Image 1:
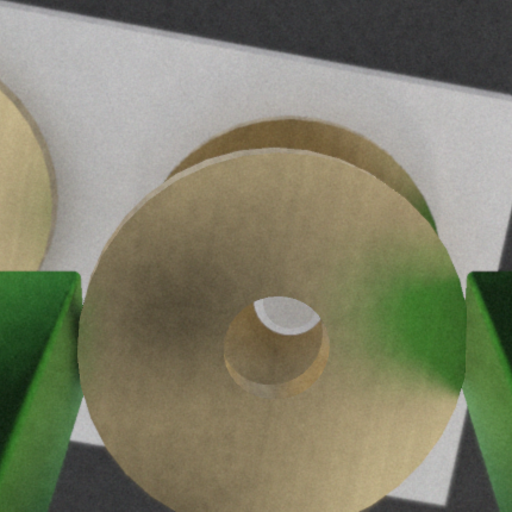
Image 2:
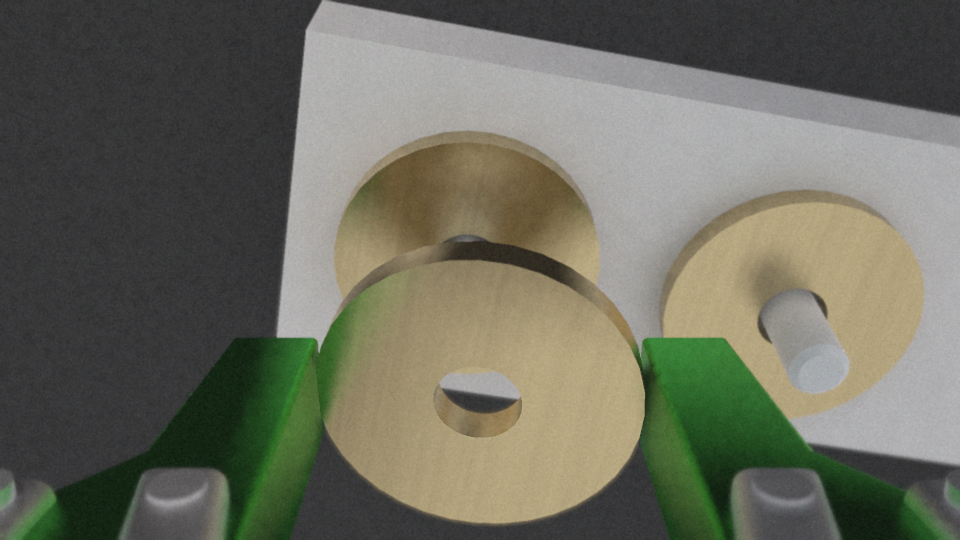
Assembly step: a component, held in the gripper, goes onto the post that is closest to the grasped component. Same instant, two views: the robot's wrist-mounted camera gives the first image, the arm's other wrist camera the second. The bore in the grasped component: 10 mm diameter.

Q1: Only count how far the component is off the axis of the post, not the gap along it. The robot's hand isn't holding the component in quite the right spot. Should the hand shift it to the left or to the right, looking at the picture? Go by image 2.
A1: It should shift it to the left.
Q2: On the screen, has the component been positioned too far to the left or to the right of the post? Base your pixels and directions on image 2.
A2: It has been positioned too far to the right.
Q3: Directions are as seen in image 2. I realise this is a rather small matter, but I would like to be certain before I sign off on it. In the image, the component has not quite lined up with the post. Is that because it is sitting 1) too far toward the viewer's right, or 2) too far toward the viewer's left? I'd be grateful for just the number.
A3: 1
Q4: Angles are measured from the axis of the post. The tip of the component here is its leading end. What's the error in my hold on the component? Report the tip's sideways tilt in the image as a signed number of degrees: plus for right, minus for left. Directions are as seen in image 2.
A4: 6°
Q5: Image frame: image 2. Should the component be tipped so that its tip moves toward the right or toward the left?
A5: Its tip should move toward the left.
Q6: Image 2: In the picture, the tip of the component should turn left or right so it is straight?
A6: left
